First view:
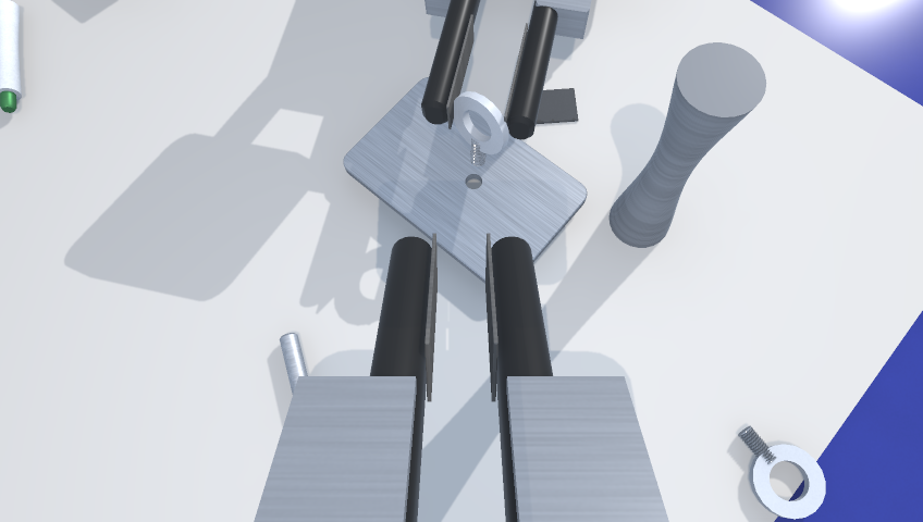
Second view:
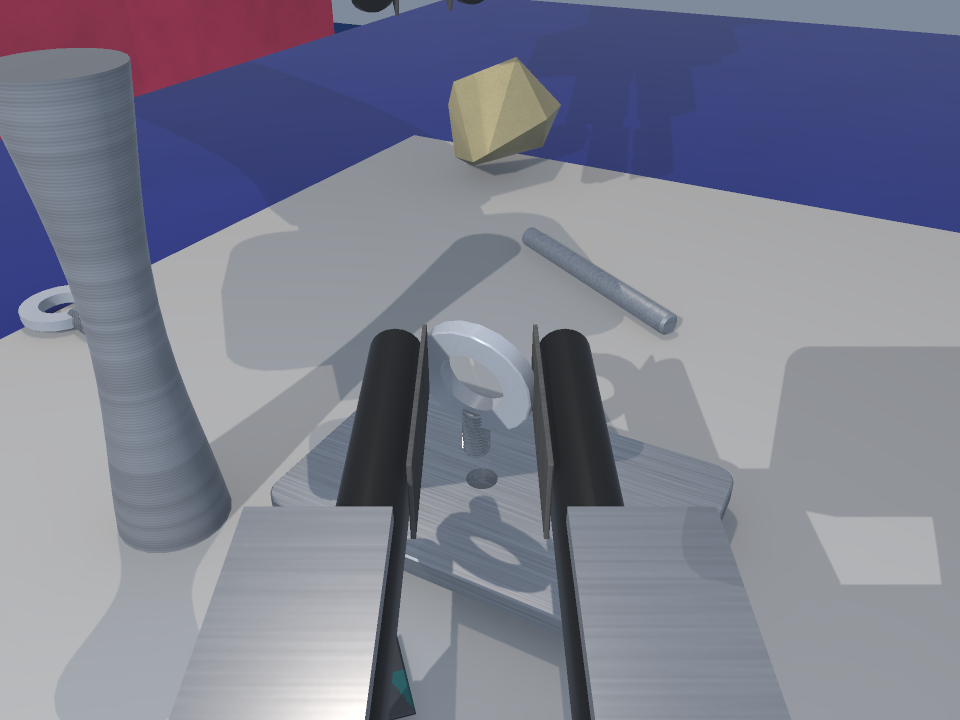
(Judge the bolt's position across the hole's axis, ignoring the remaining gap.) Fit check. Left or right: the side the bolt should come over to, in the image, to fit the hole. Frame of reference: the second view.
Right

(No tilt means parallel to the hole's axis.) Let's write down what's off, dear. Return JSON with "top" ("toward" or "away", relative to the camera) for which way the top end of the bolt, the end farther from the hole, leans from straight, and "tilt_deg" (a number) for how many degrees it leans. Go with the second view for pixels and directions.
{"top": "toward", "tilt_deg": 12.7}

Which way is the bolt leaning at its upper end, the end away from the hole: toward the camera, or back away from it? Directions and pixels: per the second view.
Toward the camera

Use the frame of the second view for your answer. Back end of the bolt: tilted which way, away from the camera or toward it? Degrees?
Toward the camera, 12.7°

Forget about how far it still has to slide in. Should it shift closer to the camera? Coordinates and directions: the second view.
No

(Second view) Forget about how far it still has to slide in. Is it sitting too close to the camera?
Yes

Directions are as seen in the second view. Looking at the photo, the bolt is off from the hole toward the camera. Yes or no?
Yes
